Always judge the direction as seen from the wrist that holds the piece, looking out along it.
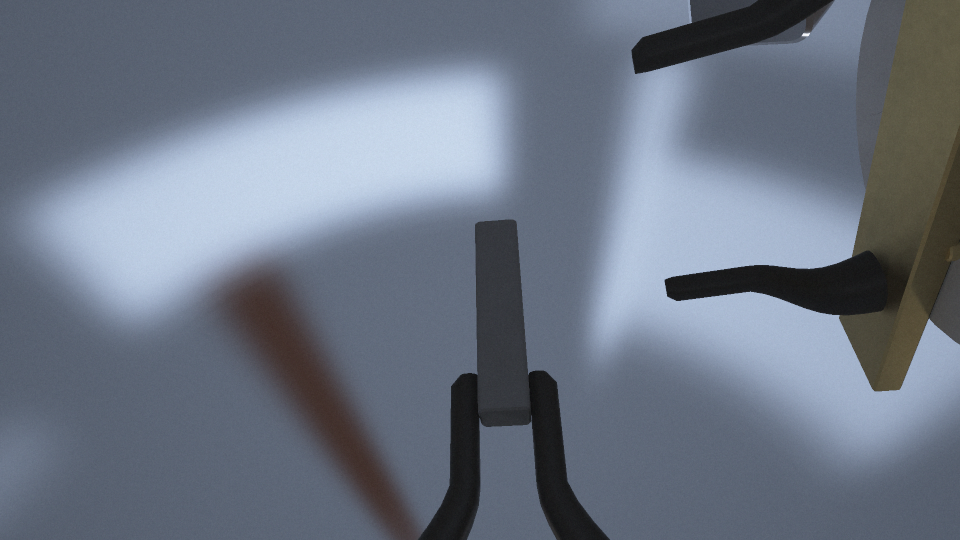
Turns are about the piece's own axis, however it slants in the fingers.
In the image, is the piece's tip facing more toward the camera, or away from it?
away
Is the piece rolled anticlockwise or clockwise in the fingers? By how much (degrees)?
2.2° anticlockwise
